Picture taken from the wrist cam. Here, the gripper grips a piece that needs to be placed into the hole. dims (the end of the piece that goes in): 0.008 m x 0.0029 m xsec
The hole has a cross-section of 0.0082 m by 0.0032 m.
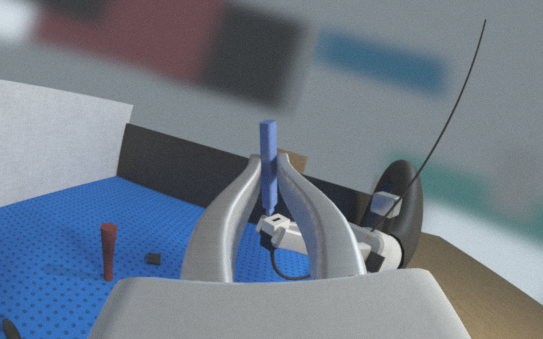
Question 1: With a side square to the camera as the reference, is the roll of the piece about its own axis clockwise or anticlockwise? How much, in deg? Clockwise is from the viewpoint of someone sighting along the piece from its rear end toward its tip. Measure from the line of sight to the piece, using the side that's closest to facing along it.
Can't tell exactly from this view: somewhere between 52 degrees clockwise and 7 degrees clockwise. A closer look or another angle would help.

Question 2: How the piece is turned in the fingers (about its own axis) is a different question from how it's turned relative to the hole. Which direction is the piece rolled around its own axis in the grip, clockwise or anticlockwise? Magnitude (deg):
Hard to tell from this view: probably between 56 degrees clockwise and 11 degrees clockwise. A closer look or another angle would help.

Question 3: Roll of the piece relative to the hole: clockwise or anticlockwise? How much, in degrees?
Unclear from this view: probably between 6 degrees clockwise and 39 degrees anticlockwise. I'd look again from closer, or from another side.

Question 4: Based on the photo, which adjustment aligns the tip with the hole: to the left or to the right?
right

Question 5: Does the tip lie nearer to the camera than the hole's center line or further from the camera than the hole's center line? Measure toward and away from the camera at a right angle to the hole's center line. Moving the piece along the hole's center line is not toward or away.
further

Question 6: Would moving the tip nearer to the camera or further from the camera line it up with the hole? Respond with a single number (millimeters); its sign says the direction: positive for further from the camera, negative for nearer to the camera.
-3

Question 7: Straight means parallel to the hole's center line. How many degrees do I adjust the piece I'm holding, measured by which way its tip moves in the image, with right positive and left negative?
-7°

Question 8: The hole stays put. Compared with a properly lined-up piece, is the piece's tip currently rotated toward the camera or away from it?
The tip is rotated 7° away from the camera.

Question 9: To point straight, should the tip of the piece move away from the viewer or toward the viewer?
toward

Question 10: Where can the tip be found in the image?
(270, 213)

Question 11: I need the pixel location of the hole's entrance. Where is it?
(276, 219)

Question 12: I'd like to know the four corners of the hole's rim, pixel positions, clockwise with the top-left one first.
(271, 220), (278, 217), (281, 218), (274, 221)

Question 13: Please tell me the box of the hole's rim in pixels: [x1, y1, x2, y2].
[271, 217, 281, 221]

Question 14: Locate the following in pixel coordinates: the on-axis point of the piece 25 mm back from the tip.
(269, 184)

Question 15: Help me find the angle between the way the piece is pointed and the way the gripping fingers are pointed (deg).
90

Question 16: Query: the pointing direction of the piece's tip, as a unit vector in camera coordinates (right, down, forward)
[0.02, 0.92, 0.39]

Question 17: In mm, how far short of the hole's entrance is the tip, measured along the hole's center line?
3 mm

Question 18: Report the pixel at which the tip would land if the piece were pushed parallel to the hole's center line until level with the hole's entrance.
(269, 216)
